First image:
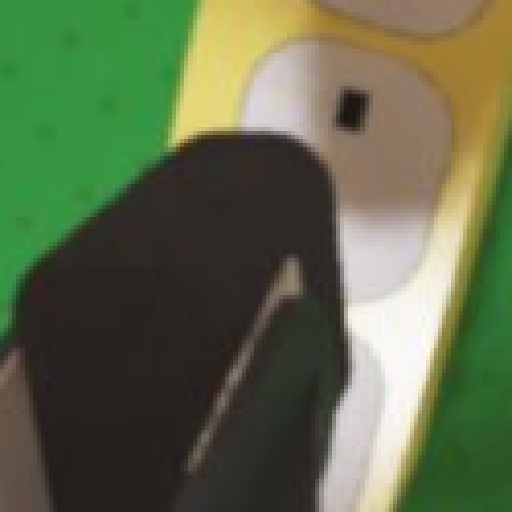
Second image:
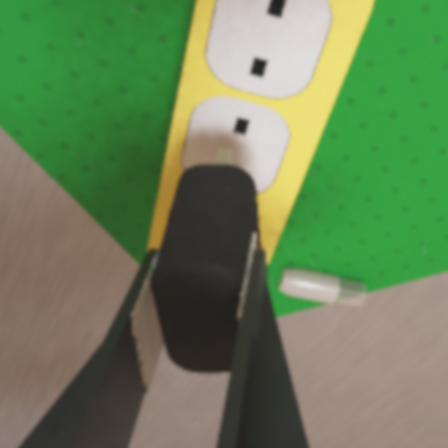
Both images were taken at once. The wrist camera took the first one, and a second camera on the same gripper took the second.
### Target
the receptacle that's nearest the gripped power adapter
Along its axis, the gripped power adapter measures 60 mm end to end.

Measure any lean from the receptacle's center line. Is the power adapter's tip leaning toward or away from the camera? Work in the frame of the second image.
It's leaning away from the camera.

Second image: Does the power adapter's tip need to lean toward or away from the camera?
It needs to lean toward the camera.

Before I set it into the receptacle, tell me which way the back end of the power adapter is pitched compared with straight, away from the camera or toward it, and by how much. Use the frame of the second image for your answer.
Toward the camera by 5°

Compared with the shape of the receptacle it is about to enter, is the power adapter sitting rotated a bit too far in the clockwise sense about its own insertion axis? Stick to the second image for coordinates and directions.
No

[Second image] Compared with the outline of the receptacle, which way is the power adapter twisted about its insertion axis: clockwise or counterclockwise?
It's twisted counterclockwise.

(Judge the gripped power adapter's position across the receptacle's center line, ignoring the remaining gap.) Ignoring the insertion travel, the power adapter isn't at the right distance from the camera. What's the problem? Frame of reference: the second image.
It's too close to the camera.
